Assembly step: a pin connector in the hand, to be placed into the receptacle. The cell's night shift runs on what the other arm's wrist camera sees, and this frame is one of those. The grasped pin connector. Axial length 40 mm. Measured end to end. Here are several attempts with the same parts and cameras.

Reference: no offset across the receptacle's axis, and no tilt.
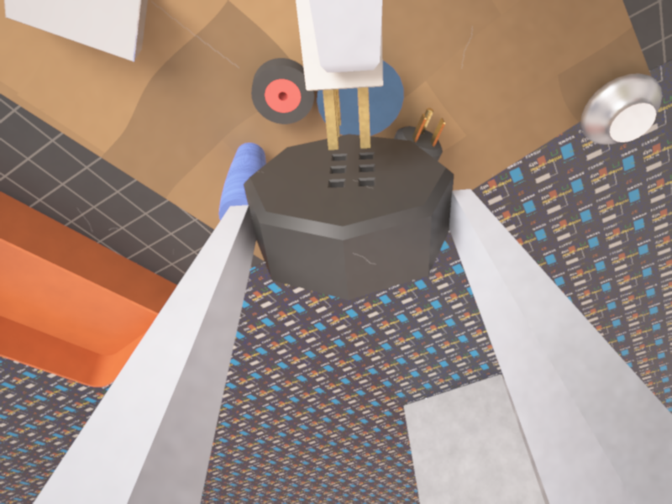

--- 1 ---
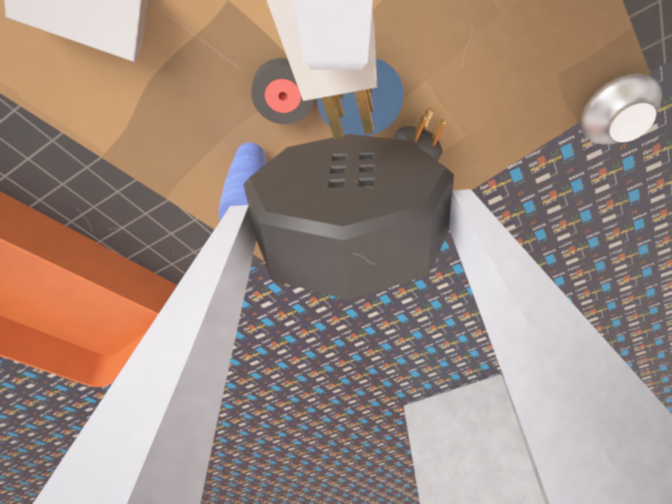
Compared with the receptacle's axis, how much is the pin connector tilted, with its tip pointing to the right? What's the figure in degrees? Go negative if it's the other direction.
9
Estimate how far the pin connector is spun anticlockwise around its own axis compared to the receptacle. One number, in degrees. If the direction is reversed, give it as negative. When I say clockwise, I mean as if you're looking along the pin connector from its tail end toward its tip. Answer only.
-2
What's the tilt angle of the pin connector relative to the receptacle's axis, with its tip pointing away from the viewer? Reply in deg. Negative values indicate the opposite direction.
20
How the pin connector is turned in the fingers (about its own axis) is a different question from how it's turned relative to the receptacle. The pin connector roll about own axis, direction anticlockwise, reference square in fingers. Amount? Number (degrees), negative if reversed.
-1

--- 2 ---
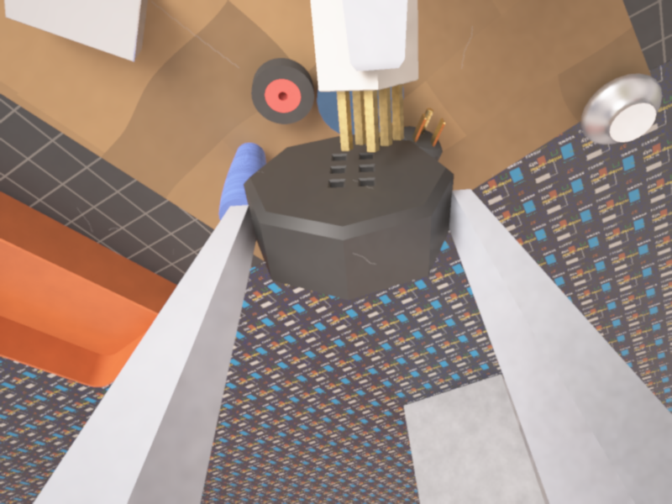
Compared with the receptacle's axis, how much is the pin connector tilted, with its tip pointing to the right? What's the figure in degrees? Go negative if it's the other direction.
1
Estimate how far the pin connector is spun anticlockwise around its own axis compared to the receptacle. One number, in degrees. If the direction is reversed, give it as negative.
-28
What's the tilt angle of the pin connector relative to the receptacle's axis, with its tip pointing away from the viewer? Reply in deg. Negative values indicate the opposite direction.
-12
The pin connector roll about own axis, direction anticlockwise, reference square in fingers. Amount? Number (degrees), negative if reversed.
-28

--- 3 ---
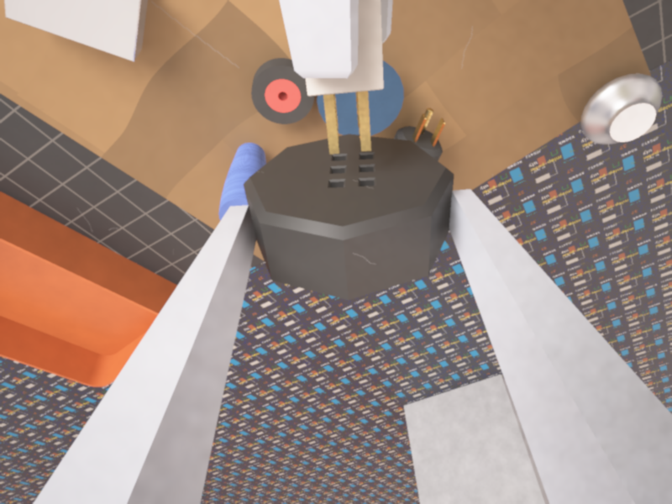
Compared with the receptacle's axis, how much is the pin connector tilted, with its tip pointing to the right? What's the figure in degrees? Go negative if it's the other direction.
1
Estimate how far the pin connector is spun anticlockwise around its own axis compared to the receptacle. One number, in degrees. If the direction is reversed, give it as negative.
3
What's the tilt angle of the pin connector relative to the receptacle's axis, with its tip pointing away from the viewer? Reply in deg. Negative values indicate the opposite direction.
0
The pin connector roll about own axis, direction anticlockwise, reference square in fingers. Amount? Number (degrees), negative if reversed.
18

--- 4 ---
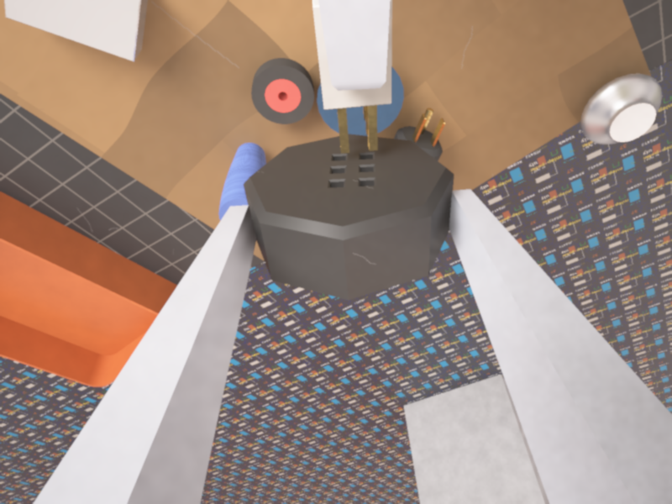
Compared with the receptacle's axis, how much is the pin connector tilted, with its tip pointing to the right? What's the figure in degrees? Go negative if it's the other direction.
0
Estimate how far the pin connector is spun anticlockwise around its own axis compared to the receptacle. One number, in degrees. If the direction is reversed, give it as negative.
5
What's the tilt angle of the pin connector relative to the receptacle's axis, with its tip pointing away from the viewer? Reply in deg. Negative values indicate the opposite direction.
11
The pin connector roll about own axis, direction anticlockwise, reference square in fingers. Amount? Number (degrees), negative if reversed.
5

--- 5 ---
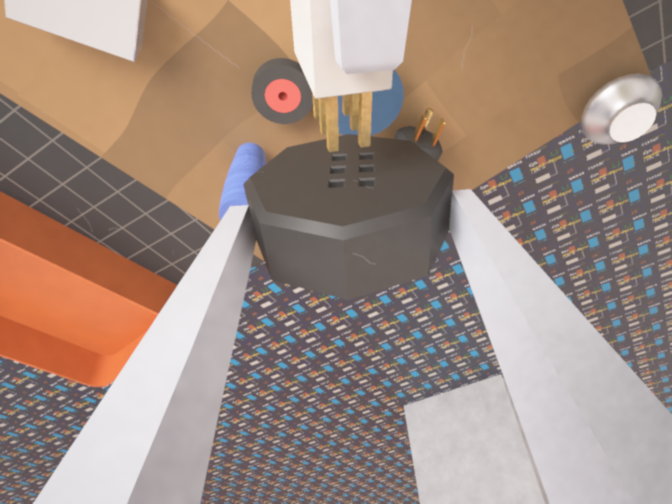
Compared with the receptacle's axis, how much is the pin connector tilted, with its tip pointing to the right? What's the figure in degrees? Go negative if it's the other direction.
-3
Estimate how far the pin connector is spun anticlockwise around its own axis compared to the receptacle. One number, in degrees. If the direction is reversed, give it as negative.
16
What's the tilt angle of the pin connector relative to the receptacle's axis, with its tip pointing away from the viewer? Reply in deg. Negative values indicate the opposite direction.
9
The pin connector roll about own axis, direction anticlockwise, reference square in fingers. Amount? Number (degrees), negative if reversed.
0

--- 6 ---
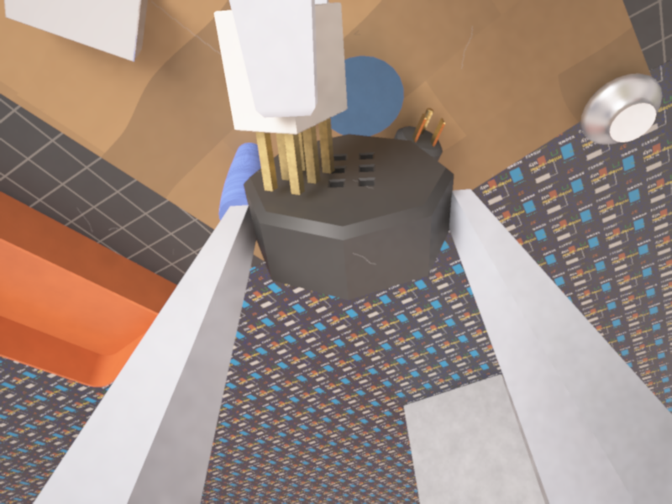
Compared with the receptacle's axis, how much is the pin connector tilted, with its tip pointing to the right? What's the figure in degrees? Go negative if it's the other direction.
-1
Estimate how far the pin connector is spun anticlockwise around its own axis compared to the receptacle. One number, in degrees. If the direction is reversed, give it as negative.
-24
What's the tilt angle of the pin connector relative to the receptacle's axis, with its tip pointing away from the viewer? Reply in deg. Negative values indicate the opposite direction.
-7
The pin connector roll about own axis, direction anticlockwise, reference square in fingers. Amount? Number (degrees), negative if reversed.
-24

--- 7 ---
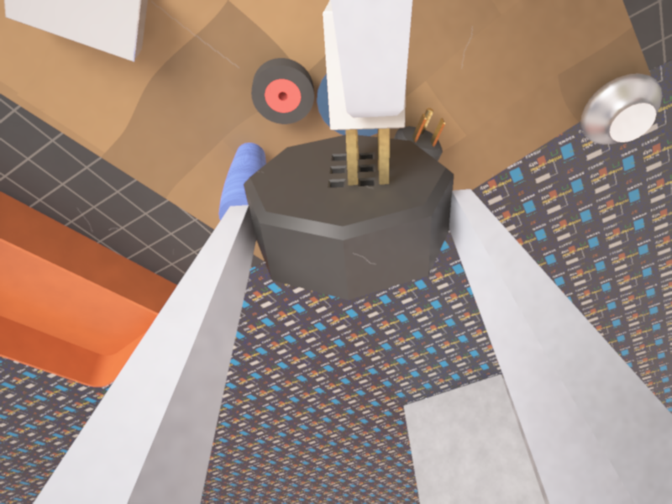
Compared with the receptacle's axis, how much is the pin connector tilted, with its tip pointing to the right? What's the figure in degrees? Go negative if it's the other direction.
-1
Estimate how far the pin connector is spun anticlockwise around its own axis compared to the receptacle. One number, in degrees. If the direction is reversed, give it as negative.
0
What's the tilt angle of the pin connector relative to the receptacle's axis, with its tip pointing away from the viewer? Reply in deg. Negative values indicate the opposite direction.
-2
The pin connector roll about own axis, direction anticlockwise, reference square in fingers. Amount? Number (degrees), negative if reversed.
0
